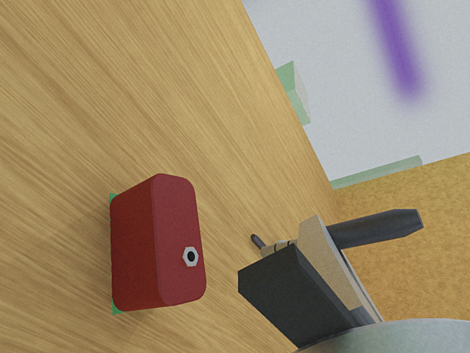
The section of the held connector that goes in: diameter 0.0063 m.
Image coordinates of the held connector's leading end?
[262, 253]

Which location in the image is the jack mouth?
[191, 256]

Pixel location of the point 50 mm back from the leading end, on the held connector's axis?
[361, 231]

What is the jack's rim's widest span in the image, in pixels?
11 px

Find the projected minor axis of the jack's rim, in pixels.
8 px

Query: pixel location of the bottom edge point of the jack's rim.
[192, 261]

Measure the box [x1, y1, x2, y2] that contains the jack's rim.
[187, 251, 195, 261]

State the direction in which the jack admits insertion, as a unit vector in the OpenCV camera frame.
[-0.77, 0.33, 0.55]

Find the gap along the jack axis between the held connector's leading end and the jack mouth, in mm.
59.2 mm

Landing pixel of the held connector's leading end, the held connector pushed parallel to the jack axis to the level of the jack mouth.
[184, 270]

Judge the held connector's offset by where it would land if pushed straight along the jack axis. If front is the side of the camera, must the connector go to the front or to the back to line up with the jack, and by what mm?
To the back, 7.5 mm.

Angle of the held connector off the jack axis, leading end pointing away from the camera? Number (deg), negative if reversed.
1

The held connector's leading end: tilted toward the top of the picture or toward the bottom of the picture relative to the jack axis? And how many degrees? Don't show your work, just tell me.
0°
